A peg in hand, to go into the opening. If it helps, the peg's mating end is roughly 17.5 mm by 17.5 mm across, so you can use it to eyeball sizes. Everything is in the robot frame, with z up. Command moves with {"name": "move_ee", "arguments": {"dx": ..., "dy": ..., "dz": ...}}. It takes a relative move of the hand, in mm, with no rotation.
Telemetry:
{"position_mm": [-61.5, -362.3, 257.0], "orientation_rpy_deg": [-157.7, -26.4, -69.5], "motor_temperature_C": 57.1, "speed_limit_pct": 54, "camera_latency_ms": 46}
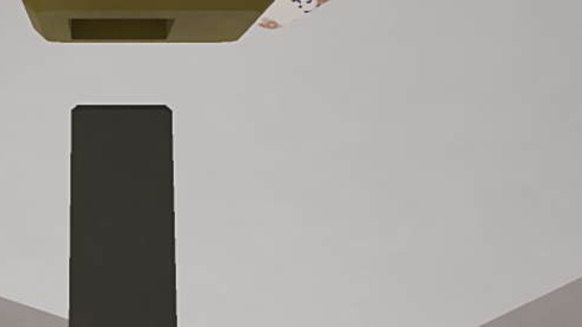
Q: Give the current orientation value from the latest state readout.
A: [-157.7, -26.4, -69.5]
